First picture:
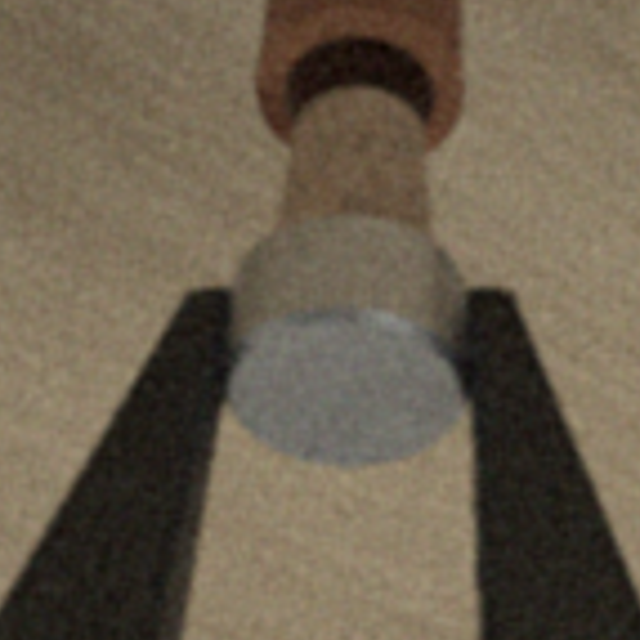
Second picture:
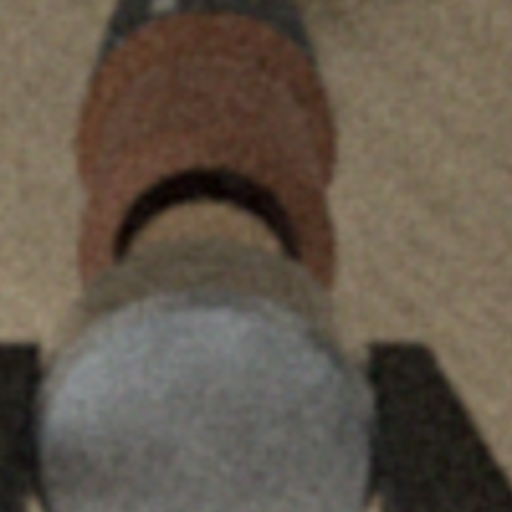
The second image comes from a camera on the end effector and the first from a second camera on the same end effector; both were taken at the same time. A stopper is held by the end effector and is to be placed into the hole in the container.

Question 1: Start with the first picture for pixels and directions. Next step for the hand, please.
It's lined up and straight, so guide it straight in.
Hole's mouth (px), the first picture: (359, 97)
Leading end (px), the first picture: (359, 138)
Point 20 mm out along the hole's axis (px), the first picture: (353, 214)
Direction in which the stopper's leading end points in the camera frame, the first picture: [0.00, -0.73, 0.68]
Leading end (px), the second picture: (205, 281)
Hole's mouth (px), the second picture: (207, 258)
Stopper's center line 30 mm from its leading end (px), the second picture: (204, 413)
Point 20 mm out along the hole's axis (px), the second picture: (207, 331)
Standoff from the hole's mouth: 7.3 mm
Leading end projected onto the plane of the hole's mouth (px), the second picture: (205, 257)
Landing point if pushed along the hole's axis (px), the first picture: (361, 98)
